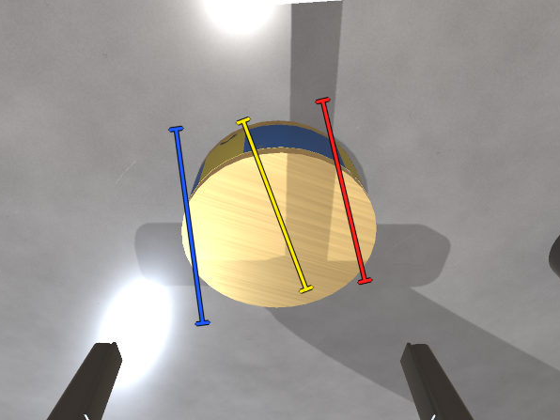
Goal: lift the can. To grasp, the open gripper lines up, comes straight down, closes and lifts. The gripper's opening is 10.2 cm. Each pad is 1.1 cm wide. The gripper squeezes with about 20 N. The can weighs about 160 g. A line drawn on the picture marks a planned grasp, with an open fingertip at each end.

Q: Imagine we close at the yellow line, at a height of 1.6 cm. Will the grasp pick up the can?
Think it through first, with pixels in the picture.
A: Open fingertips: (243, 120) and (306, 289)
Way in: clear.
The fingers overlap it by 1.9 cm from their tips.
Width at the pads: 8.4 cm
Once gripped, the pads press on it head-on.
Weight: about 160 g
Center of mass: (277, 219), 0.1 cm horizontally from the middle of where it's gripped
The pads can hold that.
Answer: Yes
